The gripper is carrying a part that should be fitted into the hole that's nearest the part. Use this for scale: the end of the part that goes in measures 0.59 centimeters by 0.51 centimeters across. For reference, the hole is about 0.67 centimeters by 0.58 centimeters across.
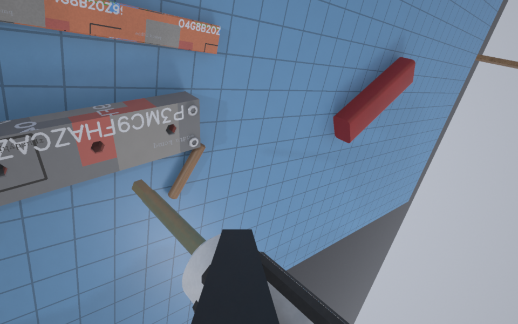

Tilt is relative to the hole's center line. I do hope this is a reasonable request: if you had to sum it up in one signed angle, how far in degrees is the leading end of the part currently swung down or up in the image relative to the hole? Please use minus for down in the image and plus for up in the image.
-4°
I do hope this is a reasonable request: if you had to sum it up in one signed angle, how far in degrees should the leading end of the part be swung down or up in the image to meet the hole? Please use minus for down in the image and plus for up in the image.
+4°
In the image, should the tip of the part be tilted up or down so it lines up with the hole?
up
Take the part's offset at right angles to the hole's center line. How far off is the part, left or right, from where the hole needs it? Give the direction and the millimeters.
1.3 mm right
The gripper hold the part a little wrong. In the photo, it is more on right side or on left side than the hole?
Right side
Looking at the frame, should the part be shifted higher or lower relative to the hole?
Lower
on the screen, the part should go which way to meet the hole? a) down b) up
a
